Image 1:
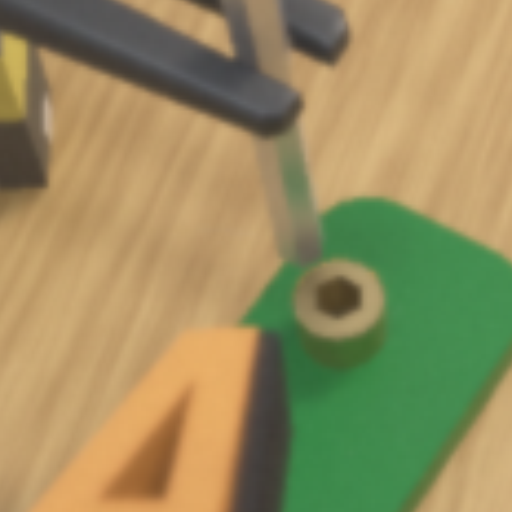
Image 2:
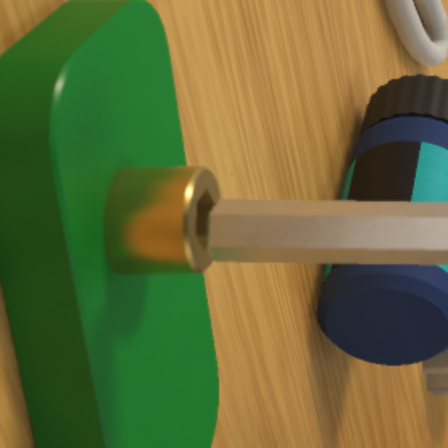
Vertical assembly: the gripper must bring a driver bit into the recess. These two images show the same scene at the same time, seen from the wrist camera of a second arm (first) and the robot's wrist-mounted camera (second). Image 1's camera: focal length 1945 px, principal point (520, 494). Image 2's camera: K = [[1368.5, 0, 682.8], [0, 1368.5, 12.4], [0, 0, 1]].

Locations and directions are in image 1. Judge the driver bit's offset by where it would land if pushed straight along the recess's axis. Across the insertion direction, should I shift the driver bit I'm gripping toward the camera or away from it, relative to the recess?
I should shift it toward the camera.

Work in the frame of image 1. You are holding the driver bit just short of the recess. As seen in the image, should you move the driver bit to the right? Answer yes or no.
Yes

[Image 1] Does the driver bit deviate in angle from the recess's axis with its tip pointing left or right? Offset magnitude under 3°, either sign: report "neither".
neither

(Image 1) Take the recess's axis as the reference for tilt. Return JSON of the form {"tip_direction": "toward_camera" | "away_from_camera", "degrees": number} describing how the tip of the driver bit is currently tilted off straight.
{"tip_direction": "away_from_camera", "degrees": 3}

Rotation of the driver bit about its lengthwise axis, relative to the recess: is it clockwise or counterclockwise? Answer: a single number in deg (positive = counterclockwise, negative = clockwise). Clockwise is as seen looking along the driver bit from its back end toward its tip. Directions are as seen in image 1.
1

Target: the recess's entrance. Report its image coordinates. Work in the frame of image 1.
(338, 297)

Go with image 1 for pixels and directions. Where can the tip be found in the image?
(301, 247)

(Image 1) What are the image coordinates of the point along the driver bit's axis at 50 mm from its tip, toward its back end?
(255, 18)

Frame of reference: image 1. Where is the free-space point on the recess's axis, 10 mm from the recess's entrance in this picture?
(333, 257)

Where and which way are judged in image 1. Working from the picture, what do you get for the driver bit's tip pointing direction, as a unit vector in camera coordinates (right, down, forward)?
[-0.01, 0.37, 0.93]

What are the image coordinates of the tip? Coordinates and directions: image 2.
(213, 230)

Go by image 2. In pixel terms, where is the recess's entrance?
(205, 219)

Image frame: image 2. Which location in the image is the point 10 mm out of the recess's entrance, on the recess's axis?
(295, 217)

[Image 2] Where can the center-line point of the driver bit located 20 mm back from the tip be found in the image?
(404, 233)

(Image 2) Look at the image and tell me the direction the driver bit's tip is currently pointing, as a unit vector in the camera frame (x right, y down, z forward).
[-1.00, -0.02, -0.04]

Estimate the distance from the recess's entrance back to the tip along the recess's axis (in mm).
3.3 mm

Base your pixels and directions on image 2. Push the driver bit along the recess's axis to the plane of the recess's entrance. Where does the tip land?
(182, 230)

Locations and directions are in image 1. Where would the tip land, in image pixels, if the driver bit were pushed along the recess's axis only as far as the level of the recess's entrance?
(303, 261)

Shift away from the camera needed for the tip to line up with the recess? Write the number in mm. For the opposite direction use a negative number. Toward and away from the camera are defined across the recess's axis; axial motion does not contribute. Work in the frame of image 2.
7.2
